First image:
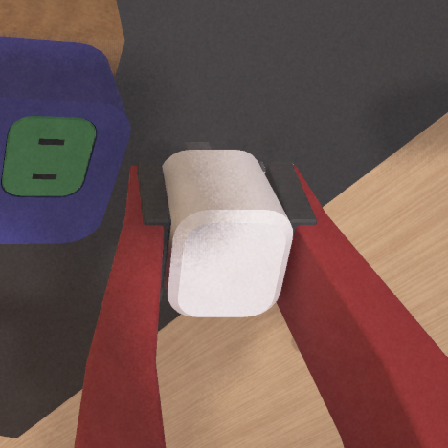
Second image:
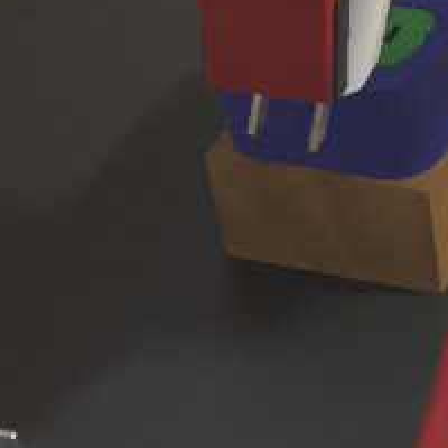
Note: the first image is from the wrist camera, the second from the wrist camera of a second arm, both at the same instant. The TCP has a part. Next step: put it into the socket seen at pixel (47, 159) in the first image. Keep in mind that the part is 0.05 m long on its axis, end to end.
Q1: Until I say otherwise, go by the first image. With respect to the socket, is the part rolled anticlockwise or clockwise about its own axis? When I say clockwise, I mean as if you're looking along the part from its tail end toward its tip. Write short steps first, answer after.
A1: Across its tip, its midline runs from [182, 164] to [205, 164]
Matched to the socket, that would run from [183, 162] to [204, 166]
So it's rolled about 10° anticlockwise
So: Anticlockwise
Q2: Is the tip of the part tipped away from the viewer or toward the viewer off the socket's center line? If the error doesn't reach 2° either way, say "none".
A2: Away
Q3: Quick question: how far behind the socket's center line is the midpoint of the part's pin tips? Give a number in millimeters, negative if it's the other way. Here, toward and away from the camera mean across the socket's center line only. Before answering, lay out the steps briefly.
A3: The first image: tip at [194, 164], socket at [47, 159]
The second image: tip at [286, 136], socket at [367, 31]
Let g be the gap along the axis, d the offset away from the first image's camera, and s the offset to the right in the first image
s ≈ 37.5 mm
In the first image it looks 8.9 mm out along the axis: 0.7 g + 0.71 d - 0.12 s = 8.9
In the second image it looks -20.2 mm across the axis (right is positive): -0.99 d - 0.11 s = -20.2
Solving: g = 2.7 mm, d = 16.2 mm
So: +16.2
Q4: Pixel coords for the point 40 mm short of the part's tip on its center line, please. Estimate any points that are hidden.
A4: [221, 246]
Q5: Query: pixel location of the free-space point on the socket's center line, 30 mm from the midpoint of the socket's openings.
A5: [65, 247]
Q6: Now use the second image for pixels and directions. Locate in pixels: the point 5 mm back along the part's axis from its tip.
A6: [290, 116]
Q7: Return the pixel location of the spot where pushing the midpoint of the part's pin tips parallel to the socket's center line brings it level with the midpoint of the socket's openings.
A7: [288, 145]
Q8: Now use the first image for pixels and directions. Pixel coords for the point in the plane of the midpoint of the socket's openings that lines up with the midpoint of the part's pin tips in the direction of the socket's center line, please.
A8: [191, 158]
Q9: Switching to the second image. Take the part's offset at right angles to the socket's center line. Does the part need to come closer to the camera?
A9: No.
